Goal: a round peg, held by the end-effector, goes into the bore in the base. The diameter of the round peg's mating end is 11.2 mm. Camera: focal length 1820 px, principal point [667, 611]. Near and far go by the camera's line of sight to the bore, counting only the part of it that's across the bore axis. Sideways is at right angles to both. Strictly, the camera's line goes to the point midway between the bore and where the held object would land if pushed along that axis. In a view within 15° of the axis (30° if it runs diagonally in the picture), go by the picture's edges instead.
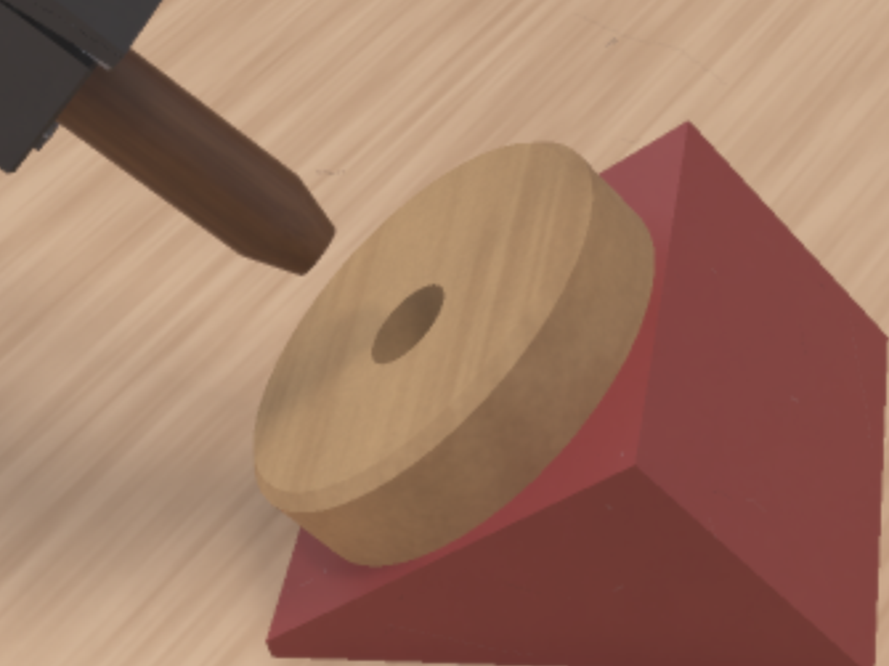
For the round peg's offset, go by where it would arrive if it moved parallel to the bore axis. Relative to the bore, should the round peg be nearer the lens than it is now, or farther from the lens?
Nearer
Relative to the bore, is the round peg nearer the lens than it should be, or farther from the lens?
Farther
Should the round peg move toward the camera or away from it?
toward
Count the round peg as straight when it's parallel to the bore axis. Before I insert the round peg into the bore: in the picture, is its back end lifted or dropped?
Dropped
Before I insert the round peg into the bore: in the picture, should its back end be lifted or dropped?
Lifted
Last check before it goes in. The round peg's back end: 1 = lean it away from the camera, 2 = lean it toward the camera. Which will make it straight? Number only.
2
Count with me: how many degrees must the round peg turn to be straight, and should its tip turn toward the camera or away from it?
9 degrees, away from the camera.
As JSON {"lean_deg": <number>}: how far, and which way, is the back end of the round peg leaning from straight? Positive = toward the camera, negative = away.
{"lean_deg": -9}
